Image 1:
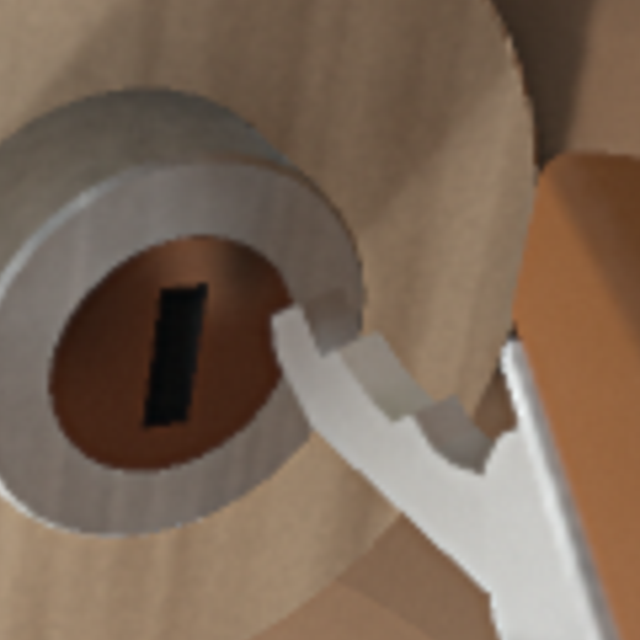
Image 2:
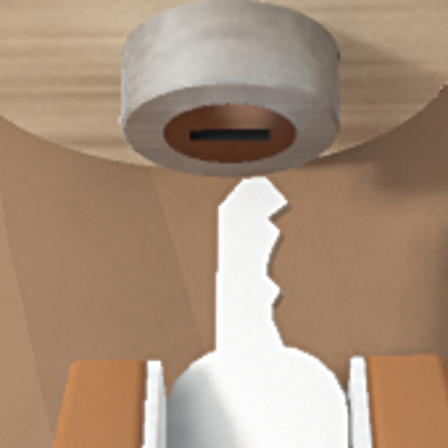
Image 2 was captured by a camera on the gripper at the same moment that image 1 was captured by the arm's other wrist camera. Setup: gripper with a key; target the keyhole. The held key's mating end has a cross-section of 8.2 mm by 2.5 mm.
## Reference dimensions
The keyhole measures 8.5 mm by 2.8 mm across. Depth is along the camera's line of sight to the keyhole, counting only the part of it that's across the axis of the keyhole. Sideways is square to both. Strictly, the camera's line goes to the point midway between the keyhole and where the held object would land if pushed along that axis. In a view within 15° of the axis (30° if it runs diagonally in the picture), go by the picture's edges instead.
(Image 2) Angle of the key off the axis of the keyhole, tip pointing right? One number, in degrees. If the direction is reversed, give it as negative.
0

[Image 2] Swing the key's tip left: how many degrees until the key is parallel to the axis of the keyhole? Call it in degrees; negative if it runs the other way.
0

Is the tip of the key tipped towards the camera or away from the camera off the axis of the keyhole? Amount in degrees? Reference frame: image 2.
towards, 4°

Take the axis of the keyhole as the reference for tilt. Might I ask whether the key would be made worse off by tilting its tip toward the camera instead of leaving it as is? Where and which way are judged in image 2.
Yes

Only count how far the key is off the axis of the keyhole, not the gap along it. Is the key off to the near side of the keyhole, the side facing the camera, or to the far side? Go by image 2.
far

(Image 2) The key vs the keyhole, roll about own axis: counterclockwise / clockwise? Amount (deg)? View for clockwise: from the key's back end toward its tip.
counterclockwise, 16°
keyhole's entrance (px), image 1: (174, 356)
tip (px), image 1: (294, 326)
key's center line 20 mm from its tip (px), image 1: (534, 538)
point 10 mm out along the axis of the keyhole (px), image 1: (261, 457)
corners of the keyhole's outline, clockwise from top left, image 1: (159, 287), (208, 282), (188, 422), (140, 429)
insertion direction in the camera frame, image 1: [-0.41, -0.46, 0.79]
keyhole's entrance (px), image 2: (229, 134)
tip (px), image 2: (257, 181)
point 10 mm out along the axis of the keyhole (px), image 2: (229, 224)
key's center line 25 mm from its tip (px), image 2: (256, 407)
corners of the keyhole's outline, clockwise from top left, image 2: (188, 129), (270, 128), (269, 140), (190, 141)
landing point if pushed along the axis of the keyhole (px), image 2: (257, 154)
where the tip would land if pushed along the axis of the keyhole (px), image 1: (266, 298)
